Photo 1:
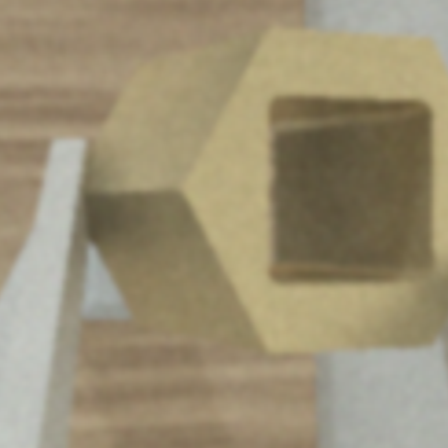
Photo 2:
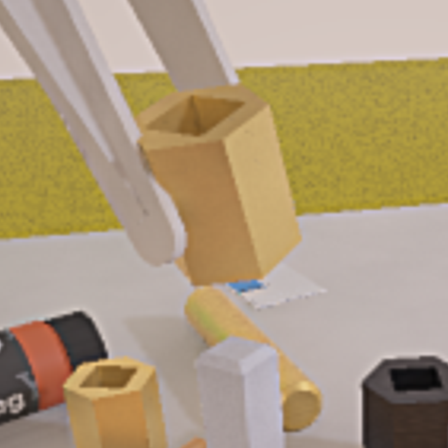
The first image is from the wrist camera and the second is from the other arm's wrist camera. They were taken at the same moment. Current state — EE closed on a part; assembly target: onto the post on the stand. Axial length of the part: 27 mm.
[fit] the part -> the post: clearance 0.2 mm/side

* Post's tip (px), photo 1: x=142, y=257
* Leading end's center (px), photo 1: x=206, y=196
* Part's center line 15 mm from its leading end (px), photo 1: x=279, y=193
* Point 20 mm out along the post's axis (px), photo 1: x=162, y=261
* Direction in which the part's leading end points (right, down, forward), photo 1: [-0.38, 0.04, 0.92]
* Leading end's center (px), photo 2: x=236, y=250
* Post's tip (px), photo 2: x=235, y=348
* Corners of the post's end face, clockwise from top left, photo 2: x=199, y=352, x=231, y=333, x=270, y=343, x=240, y=363
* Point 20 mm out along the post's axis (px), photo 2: x=225, y=257
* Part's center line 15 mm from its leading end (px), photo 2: x=214, y=179
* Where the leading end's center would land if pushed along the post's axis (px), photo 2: x=247, y=360
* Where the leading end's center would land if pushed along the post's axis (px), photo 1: x=174, y=200
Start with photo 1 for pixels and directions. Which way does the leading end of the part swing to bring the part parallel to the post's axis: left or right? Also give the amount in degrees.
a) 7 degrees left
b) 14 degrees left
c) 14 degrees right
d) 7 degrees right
c
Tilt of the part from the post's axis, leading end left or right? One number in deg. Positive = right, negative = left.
-14
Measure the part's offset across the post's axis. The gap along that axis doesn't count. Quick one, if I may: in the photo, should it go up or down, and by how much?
Down, 5.8 mm
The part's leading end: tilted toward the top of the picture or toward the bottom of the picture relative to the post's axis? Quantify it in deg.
0 degrees
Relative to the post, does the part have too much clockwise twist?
Yes.
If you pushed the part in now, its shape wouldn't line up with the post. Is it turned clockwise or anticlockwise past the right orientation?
It's turned clockwise past it.
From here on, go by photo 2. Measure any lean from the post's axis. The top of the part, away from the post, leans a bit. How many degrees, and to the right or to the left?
10° to the left
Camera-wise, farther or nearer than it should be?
Nearer
